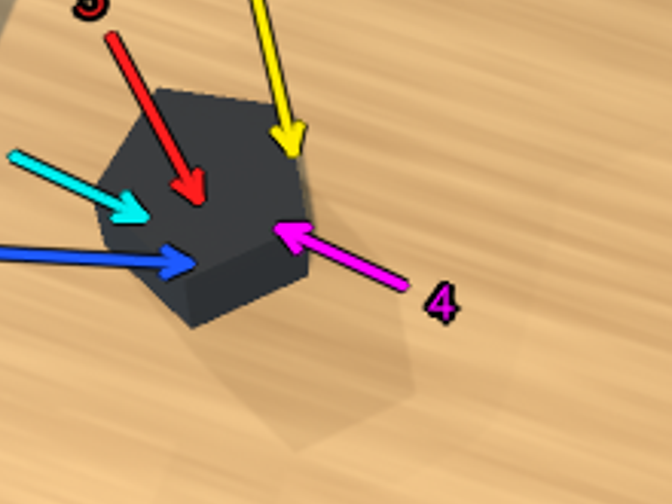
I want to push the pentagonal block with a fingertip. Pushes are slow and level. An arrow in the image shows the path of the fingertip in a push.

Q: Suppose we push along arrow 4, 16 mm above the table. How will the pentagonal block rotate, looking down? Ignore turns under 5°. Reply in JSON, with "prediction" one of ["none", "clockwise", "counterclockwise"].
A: {"prediction": "none"}
